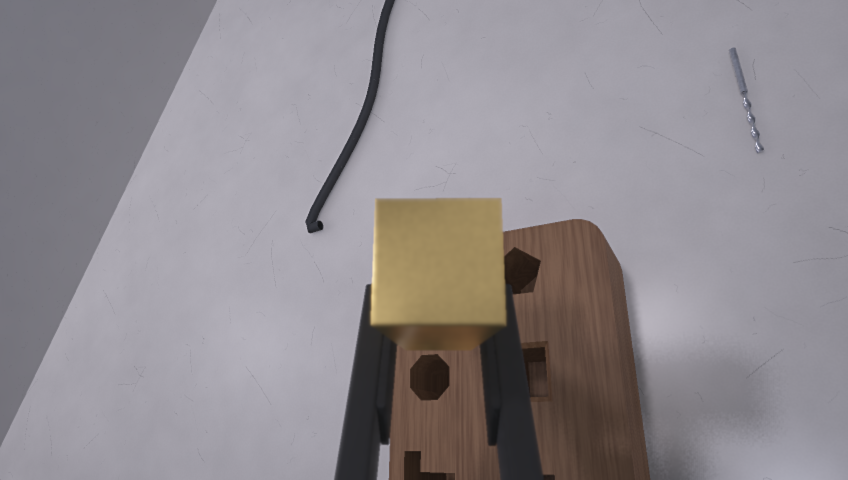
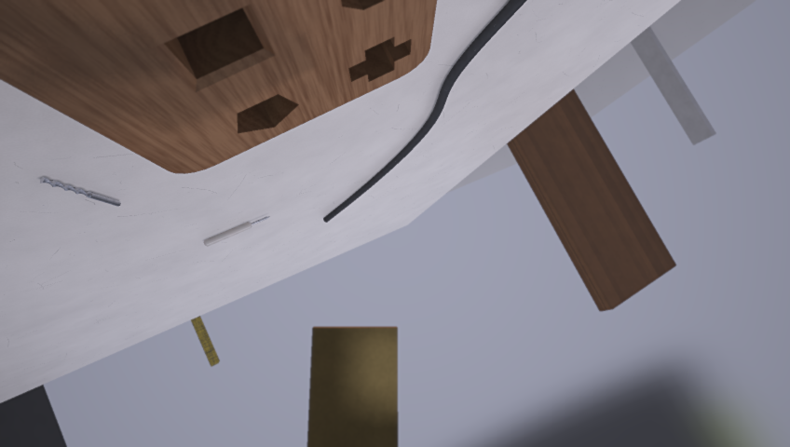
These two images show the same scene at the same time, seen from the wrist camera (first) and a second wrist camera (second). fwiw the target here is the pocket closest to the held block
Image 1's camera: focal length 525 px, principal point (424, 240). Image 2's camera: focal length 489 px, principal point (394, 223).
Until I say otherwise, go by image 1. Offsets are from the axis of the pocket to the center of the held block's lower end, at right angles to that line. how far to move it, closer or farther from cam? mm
closer, 3.2 mm
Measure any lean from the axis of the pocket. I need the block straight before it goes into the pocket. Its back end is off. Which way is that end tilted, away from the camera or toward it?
Toward the camera.
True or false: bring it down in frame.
True
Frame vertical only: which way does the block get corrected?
Toward the bottom
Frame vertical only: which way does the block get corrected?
Toward the bottom
